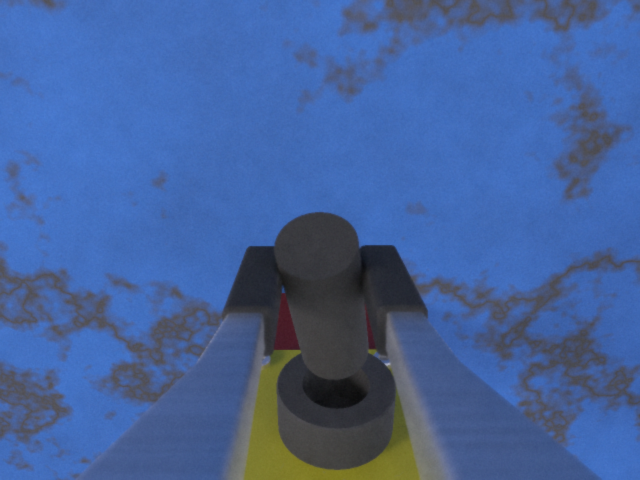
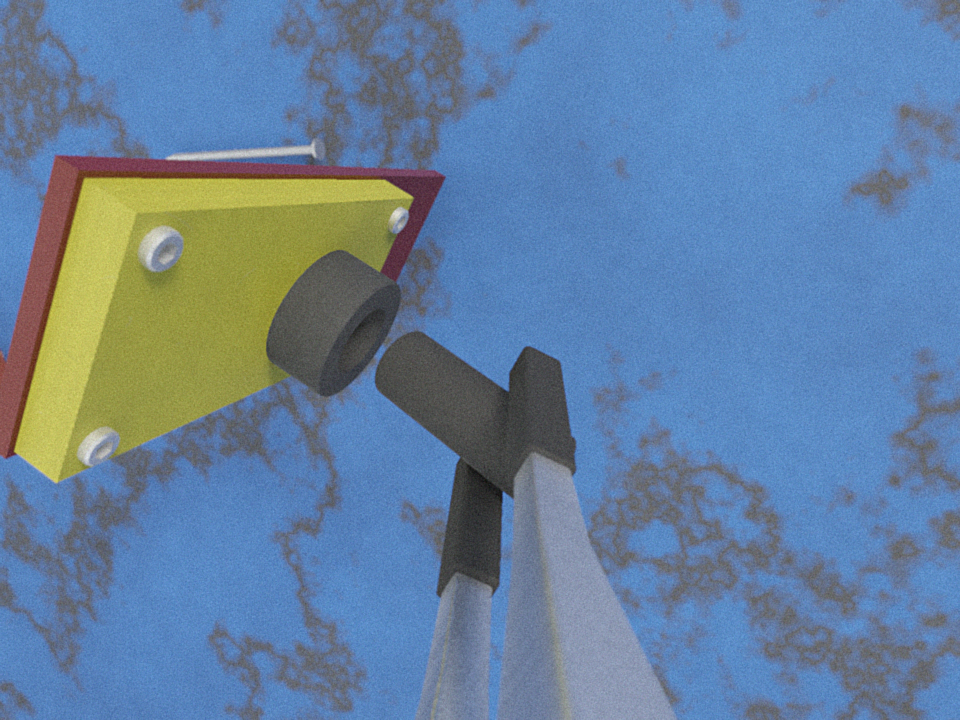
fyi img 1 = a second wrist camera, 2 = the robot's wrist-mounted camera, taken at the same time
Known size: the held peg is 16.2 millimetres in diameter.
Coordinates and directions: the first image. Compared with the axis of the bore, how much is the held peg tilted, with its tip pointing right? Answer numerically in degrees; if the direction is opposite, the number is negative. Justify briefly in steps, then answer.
Tip at [334, 348]
30 mm back along its center line: [322, 278]
If it were straight, that would be at [336, 242]
The difference has a component of 13.5 px left
At about 4.77 px/mm, that's 13.5 / 4.77 = 2.8 mm
Its back end leans asin(2.8 / 30) = 5° that way, so its tip points right
Answer: 5
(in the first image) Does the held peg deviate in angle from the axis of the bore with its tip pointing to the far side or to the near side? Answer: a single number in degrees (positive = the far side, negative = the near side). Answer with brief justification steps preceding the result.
If it were straight, the held peg would be seen about 49° from end-on
It's seen about 29° from end-on
Its back end leans 49 - 29 = 20° to the near side, so its tip points to the far side
Answer: 20
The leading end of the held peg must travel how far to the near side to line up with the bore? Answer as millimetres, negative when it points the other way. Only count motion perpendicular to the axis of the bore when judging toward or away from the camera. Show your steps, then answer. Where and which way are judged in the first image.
The first image: tip at [334, 348], bore at [336, 383]
The second image: tip at [403, 363], bore at [362, 340]
Let g be the gap along the axis, d the offset away from the first image's camera, and s the offset to the right in the first image
s ≈ -0.4 mm
In the first image it looks 8.2 mm out along the axis: 0.72 g + 0.7 d = 8.2
In the second image it looks 10.2 mm out along the axis: 0.95 g + 0.28 d + 0.12 s = 10.2
Solving: g = 10.5 mm, d = 0.9 mm
Answer: 0.9
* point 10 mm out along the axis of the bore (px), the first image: [336, 352]
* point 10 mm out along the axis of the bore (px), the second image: [399, 365]
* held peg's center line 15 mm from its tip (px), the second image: [451, 399]
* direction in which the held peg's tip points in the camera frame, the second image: [-0.71, -0.49, 0.50]
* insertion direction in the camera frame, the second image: [-0.83, -0.53, 0.15]
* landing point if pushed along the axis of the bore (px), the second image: [364, 338]
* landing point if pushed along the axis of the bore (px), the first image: [334, 380]
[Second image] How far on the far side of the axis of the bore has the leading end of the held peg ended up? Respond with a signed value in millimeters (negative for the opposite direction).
0.7
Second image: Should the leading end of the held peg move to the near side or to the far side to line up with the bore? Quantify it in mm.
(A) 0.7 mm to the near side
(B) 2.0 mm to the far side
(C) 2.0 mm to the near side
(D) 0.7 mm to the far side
A
